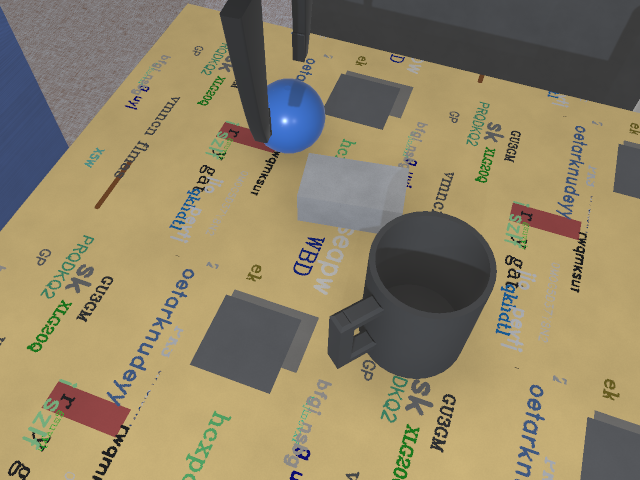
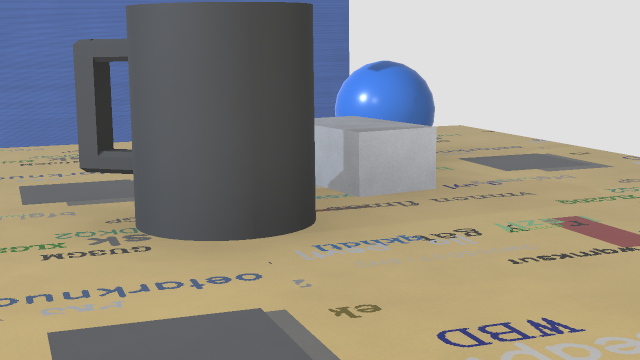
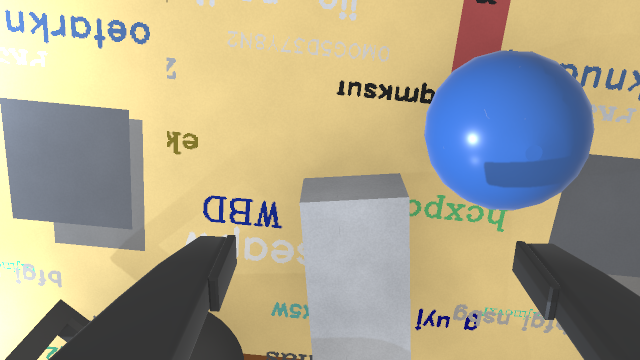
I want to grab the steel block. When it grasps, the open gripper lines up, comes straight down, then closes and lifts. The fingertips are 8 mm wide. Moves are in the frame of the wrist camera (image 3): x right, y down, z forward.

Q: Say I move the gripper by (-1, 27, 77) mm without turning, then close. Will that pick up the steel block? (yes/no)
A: no

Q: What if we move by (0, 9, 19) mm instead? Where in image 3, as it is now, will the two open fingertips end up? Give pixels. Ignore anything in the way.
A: (247, 271) and (488, 277)

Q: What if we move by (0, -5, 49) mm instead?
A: (259, 214) and (460, 218)

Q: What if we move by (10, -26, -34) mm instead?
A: (261, 131) and (638, 138)

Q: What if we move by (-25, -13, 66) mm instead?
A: (199, 190) and (382, 194)

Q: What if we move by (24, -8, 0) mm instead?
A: (330, 218) and (608, 224)
